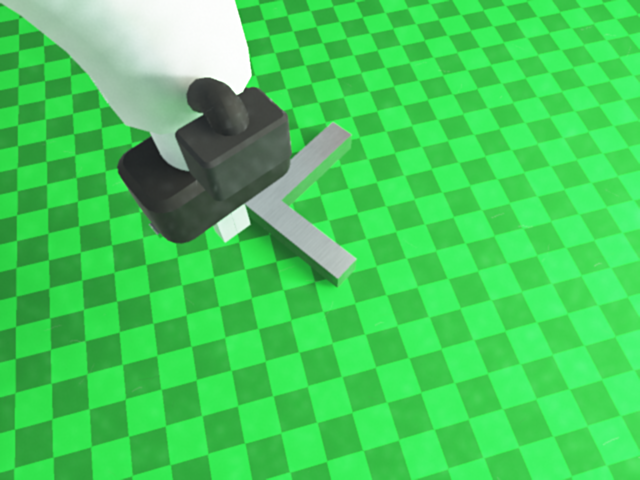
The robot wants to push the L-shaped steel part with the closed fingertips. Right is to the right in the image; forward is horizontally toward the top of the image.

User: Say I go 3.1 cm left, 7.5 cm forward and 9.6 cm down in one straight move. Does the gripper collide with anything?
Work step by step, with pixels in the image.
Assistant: Path of the gripper's tip: (233, 228) to (224, 207)
Height above the table: 12.7 cm to 3.1 cm
Nothing is in the way.
Answer: No.
